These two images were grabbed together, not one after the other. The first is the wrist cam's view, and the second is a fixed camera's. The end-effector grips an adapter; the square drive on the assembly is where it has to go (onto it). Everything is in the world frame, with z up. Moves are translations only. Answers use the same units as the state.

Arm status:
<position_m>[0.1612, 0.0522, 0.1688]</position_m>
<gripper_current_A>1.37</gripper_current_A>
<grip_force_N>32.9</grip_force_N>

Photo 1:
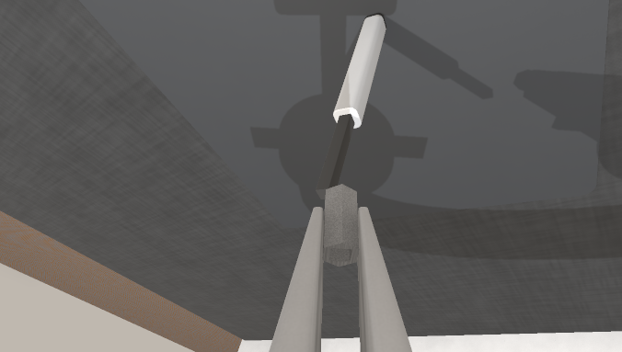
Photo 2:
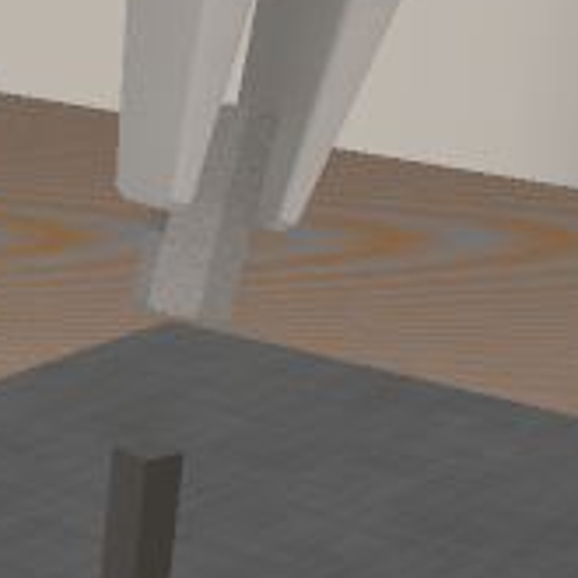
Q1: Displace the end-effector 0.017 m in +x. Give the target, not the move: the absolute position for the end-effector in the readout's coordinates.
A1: [0.1782, 0.0522, 0.1688]
